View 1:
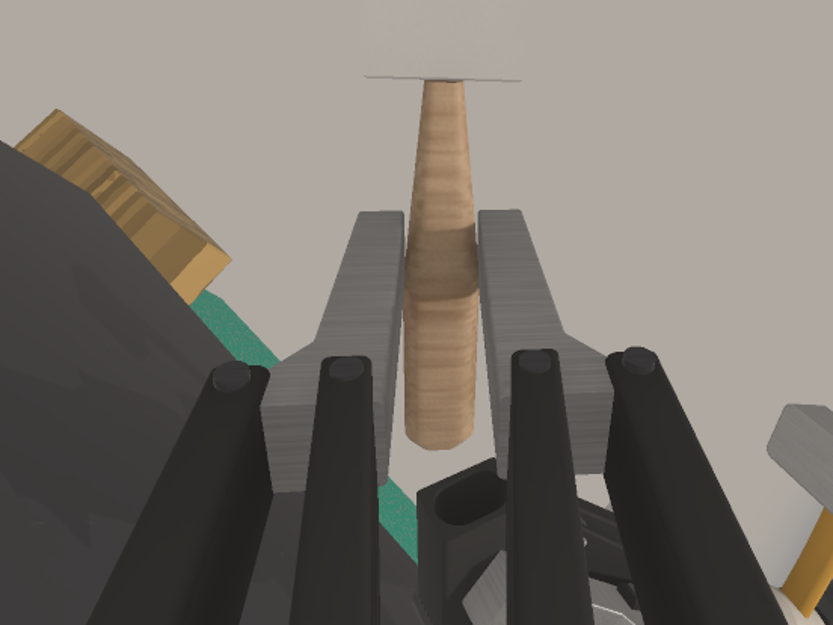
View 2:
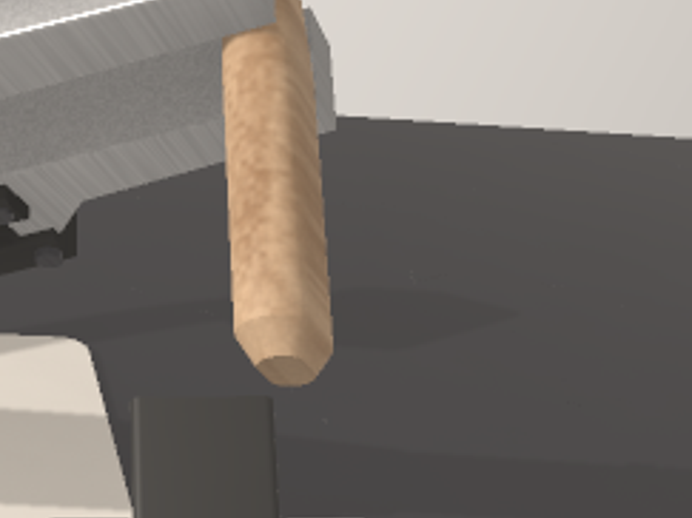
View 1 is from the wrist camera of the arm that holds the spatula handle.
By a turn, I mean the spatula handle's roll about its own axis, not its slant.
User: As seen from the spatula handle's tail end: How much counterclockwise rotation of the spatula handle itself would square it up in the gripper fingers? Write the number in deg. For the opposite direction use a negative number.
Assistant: 0
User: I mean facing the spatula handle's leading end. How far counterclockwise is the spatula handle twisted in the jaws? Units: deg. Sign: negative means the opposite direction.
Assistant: 0
